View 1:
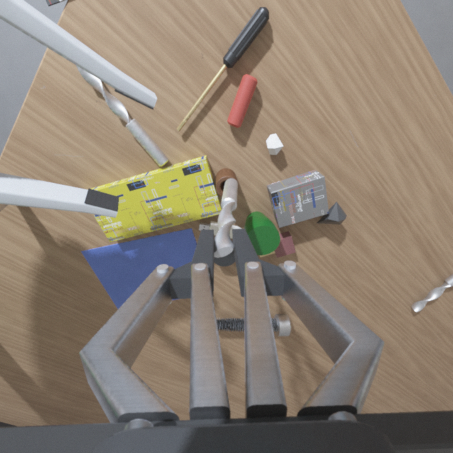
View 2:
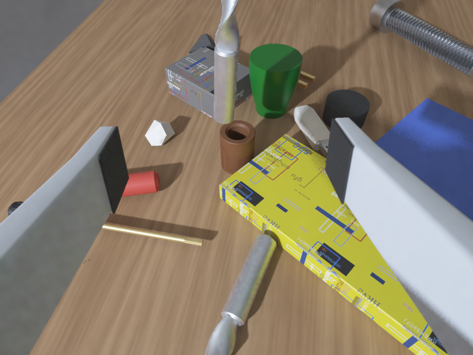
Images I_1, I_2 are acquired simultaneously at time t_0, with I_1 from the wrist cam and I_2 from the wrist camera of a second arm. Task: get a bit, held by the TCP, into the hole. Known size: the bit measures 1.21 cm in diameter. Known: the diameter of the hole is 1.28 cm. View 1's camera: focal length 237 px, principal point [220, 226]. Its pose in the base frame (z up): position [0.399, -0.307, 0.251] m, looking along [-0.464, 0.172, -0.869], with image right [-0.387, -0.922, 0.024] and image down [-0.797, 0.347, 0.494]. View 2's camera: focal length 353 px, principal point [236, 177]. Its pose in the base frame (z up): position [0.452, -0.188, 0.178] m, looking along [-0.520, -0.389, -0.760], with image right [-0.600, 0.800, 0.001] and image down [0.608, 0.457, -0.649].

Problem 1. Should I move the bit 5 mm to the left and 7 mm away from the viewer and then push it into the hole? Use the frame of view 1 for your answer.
Not yet. Swing the bit's back end 6° to the right, pivoting on its leading end. Then make that move, and slide it straight in.
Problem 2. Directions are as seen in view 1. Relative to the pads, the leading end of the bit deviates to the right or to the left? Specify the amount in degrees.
Right, 6°
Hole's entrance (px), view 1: [227, 187]
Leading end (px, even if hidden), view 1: [231, 184]
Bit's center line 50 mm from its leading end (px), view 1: [228, 207]
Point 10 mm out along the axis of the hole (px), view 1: [227, 191]
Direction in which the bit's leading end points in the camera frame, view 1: [0.08, -0.50, 0.86]
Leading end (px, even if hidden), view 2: [223, 118]
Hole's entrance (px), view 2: [237, 131]
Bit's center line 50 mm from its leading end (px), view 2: [226, 43]
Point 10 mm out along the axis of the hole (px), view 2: [237, 119]
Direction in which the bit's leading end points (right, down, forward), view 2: [-0.06, 0.58, 0.81]
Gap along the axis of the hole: 11 mm
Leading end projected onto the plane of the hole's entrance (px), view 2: [224, 132]
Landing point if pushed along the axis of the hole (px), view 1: [230, 180]
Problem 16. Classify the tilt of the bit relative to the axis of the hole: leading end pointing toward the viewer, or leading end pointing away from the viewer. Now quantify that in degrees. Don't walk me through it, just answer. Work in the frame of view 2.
Away, 5°
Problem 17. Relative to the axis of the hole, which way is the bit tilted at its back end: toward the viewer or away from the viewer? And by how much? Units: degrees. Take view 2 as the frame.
Toward, 5°
